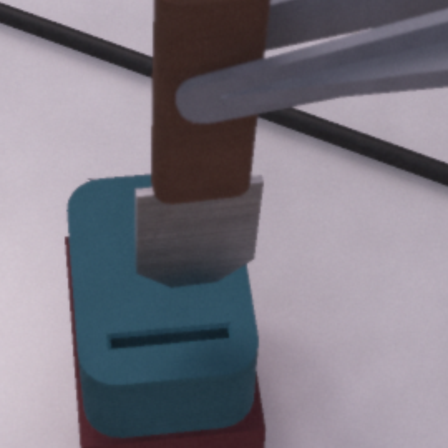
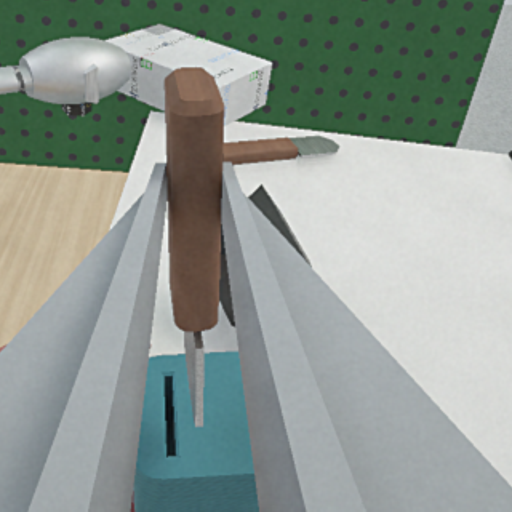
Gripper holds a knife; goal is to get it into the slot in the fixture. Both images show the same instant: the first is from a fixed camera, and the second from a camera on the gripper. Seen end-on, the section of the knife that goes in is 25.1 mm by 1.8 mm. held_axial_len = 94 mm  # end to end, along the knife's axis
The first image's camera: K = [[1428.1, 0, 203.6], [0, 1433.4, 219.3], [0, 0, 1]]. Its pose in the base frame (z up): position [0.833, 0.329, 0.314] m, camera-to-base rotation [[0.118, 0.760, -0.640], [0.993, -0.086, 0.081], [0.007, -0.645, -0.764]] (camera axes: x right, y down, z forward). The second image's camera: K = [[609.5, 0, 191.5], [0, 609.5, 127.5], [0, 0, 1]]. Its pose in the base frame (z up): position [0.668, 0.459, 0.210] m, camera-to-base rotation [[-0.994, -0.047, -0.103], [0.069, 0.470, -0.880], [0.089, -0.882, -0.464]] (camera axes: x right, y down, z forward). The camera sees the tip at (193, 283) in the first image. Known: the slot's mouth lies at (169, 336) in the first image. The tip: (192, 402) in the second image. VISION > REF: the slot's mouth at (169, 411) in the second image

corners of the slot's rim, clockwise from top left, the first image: (110, 336), (227, 325), (229, 336), (111, 347)
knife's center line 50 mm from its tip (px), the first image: (203, 138)
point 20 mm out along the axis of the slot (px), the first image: (169, 286)
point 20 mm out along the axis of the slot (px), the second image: (168, 361)
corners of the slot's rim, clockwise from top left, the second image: (163, 374), (172, 373), (176, 454), (166, 455)
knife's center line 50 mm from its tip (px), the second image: (193, 258)
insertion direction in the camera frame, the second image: [-0.01, 0.88, 0.47]
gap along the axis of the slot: 10.9 mm
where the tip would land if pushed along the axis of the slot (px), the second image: (192, 429)
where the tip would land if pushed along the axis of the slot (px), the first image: (193, 310)

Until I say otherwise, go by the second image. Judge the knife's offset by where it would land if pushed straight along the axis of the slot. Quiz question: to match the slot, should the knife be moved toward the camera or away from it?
Away from it

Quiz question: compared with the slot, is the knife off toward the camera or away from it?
Toward it

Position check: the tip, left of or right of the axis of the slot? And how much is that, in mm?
right, 6.4 mm

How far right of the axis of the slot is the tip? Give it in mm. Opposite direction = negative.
6.4

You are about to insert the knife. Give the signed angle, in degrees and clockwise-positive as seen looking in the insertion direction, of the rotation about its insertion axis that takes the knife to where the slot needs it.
+3°

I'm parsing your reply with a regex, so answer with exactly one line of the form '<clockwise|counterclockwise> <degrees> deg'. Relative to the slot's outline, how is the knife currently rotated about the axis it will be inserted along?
counterclockwise 3 deg

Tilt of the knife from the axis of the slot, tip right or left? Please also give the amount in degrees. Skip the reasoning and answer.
0°

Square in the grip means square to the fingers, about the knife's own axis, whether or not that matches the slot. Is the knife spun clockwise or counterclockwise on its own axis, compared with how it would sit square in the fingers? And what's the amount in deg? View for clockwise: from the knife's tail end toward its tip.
counterclockwise, 7°

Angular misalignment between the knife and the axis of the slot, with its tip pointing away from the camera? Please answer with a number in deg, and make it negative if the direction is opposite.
1

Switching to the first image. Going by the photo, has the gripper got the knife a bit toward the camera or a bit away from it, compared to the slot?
A bit away from the camera, 6.7 mm.

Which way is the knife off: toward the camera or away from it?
Away from the camera, 6.7 mm.
